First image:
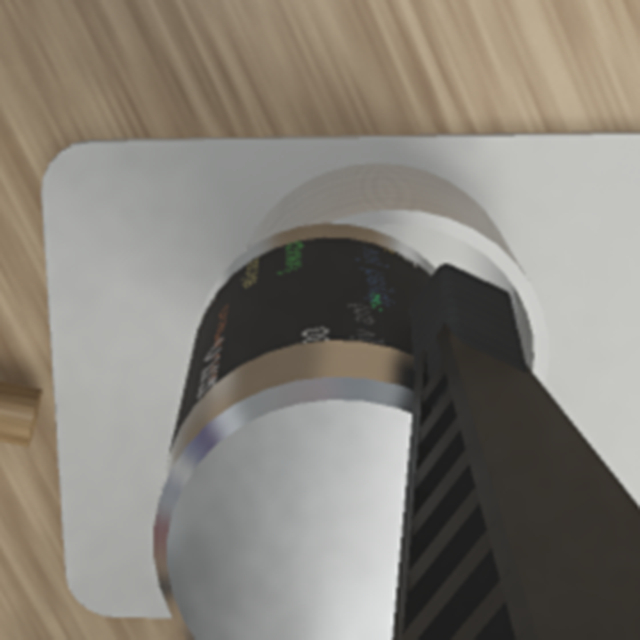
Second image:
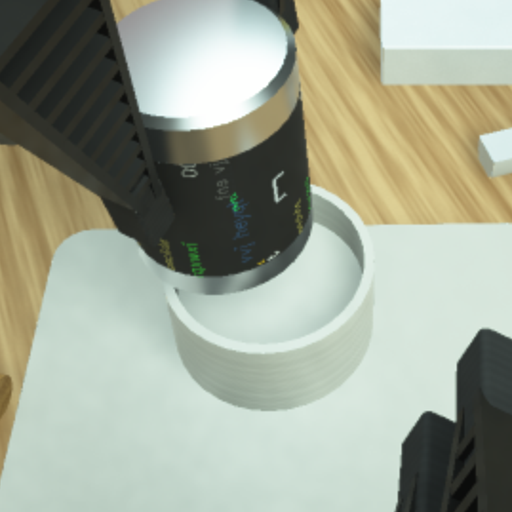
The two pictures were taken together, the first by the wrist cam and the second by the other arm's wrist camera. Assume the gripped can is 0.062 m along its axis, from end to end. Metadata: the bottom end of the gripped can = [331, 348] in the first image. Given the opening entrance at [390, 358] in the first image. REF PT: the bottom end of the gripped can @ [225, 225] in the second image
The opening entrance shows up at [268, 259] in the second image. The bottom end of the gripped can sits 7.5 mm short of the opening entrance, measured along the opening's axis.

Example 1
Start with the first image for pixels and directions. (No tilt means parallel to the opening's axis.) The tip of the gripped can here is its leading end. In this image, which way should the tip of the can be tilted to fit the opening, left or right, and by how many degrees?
Left, 2 degrees
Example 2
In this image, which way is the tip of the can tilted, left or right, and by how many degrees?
Right, 2 degrees
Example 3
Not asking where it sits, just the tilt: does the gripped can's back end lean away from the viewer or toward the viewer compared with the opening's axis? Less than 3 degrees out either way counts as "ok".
ok
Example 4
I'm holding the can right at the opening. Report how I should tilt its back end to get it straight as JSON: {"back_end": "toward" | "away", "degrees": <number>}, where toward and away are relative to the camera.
{"back_end": "away", "degrees": 2}
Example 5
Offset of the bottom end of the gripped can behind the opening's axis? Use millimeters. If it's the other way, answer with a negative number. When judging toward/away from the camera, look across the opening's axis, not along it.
-7.5
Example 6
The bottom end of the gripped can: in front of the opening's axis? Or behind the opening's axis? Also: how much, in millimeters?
in front, 7.5 mm
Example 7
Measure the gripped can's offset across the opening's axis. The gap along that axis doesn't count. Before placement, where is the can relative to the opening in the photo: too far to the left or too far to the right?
It's too far to the left.
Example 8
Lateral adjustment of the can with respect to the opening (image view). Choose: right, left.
Right
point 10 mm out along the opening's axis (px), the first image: [396, 384]
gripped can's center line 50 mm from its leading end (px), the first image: [339, 507]
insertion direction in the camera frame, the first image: [0.05, -0.23, 0.97]
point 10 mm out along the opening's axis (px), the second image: [266, 236]
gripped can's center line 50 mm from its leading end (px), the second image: [199, 89]
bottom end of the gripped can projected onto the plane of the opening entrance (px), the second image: [227, 243]
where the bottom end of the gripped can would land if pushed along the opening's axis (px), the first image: [328, 329]
